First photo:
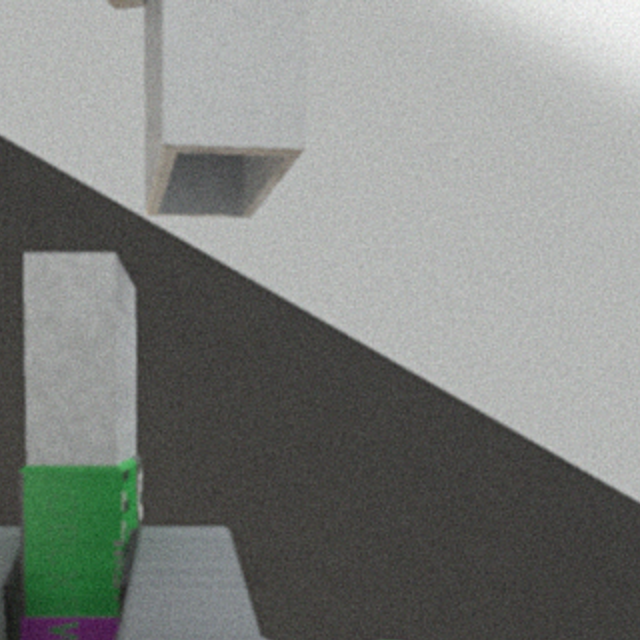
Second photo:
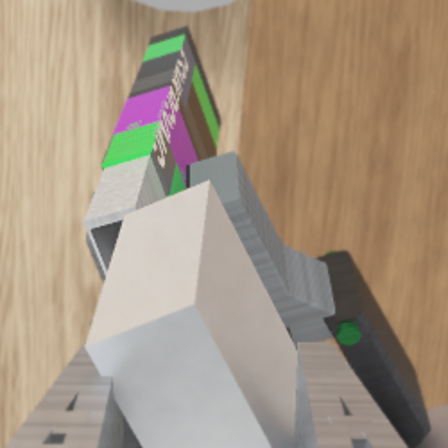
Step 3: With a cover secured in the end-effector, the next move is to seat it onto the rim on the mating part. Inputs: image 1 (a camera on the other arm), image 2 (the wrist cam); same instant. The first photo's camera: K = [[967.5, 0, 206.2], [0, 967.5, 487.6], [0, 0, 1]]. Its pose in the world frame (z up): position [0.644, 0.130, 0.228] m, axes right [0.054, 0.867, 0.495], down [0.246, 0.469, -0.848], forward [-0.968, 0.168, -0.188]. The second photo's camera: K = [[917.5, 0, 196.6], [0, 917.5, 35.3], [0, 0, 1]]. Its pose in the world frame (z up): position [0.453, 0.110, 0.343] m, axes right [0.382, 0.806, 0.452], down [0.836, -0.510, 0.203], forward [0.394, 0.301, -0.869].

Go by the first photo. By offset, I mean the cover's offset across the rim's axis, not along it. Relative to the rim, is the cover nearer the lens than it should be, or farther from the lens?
Farther

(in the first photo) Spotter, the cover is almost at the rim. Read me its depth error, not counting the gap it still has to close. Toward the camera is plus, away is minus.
-1.0 mm

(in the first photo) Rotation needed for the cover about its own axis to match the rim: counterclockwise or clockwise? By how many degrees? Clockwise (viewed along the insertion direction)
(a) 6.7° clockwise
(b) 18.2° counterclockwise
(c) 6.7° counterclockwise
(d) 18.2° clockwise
a

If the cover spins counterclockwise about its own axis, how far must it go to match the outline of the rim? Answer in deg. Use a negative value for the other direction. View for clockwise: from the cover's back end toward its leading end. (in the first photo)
-6.7

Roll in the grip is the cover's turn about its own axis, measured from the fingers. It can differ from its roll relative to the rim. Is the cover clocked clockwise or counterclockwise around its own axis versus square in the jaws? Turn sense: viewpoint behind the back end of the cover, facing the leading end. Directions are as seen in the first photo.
Counterclockwise

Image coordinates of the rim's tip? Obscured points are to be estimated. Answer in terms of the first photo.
(86, 273)

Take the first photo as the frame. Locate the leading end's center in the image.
(214, 188)

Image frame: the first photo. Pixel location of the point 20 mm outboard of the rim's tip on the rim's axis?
(84, 79)

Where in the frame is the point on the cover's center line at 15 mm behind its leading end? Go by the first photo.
(214, 44)

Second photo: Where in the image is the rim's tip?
(137, 285)

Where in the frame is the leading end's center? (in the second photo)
(213, 284)

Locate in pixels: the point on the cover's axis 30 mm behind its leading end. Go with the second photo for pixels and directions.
(200, 427)

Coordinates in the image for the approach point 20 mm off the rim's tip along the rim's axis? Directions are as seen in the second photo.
(118, 364)

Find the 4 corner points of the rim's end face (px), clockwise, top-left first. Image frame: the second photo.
(83, 221), (135, 206), (189, 346), (139, 359)

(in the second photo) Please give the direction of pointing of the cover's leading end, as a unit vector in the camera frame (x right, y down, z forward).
[0.07, -0.27, 0.96]

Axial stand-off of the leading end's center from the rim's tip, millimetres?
9.3 mm

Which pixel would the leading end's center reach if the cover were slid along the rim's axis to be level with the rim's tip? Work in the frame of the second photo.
(216, 252)

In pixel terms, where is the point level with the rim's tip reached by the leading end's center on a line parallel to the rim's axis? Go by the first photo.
(214, 275)

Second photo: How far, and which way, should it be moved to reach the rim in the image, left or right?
11.2 mm left

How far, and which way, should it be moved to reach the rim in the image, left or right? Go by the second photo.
11.2 mm left
